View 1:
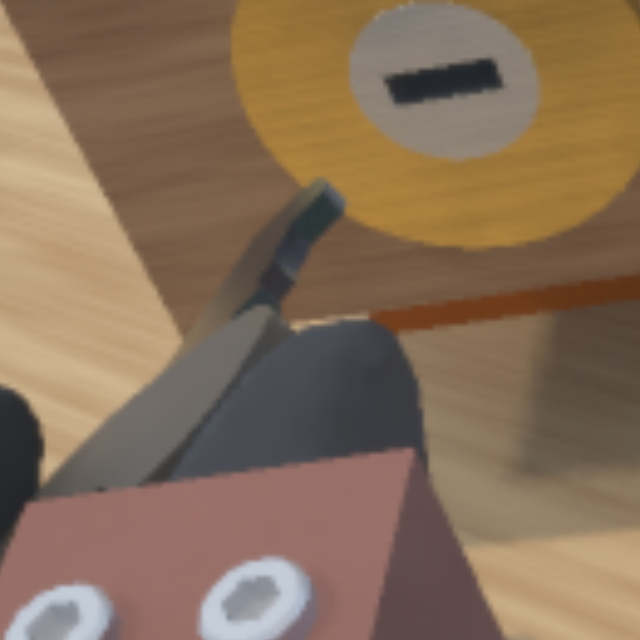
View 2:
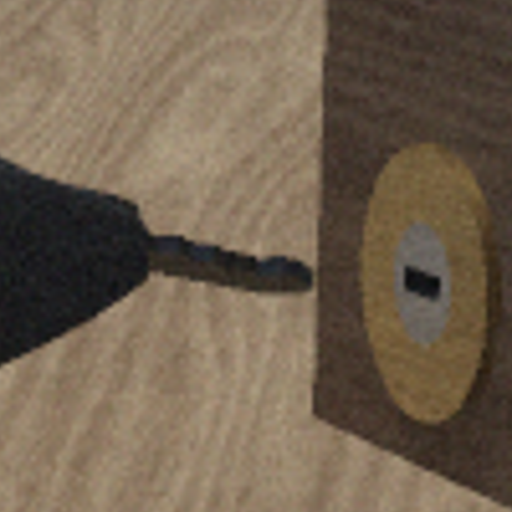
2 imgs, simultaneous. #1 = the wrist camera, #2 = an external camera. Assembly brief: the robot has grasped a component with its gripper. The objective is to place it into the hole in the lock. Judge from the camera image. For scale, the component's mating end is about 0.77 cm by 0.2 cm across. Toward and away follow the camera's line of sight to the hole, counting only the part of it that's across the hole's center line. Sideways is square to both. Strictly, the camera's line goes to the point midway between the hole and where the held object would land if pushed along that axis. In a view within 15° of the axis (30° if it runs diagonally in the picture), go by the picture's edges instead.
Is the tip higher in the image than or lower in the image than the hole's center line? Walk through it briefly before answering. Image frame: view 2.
Tip at (309, 281), hole at (422, 283)
Gap along the axis ≈ 10.4 mm
Pushed straight in, it lands at (393, 277)
Its miss has a component of 7.2 px toward the top of the picture
Scale that way ≈ 9.07 px/mm
Offset = 7.2 / 9.07 = 0.8 mm
So: Higher
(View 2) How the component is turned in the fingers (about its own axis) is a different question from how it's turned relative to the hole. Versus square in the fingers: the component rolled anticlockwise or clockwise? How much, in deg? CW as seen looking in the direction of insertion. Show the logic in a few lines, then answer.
Across its tip, its midline runs from (309, 273) to (309, 290)
Square in the fingers, that would run from (311, 272) to (306, 290)
So it's rolled about 27° anticlockwise
So: Anticlockwise, 27°
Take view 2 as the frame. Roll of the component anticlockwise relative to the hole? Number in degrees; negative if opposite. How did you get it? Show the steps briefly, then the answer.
Across its tip, its midline runs from (309, 273) to (309, 290)
Matched to the hole, that would run from (311, 272) to (307, 290)
So it's rolled about 26° anticlockwise
So: 26
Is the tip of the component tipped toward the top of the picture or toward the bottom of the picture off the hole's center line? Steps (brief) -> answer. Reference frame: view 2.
Tip at (309, 281)
20 mm back along its center line: (151, 250)
If it were straight, that would be at (143, 289)
The difference has a component of 38.7 px toward the top of the picture
At about 9.24 px/mm, that's 38.7 / 9.24 = 4.2 mm
Its tail end leans asin(4.2 / 20) = 12° that way, so its tip points toward the bottom of the picture
So: Down
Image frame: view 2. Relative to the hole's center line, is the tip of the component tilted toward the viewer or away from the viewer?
Away
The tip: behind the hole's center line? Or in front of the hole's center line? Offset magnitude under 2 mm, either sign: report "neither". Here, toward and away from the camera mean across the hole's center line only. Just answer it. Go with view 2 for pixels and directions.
Behind
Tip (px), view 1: (318, 195)
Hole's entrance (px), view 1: (443, 82)
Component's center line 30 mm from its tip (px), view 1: (163, 433)
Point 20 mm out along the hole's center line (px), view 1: (382, 266)
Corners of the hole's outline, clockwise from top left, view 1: (382, 76), (493, 56), (505, 88), (395, 107)
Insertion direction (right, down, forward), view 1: [0.10, -0.59, 0.80]
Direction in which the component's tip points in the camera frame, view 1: [0.13, -0.39, 0.91]
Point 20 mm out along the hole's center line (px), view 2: (258, 291)
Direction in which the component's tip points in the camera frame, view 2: [0.87, 0.23, 0.43]
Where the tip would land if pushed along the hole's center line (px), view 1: (353, 104)
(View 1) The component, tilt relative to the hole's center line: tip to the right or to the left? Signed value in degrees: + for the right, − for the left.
6
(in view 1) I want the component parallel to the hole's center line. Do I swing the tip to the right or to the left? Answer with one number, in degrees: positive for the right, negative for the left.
-6
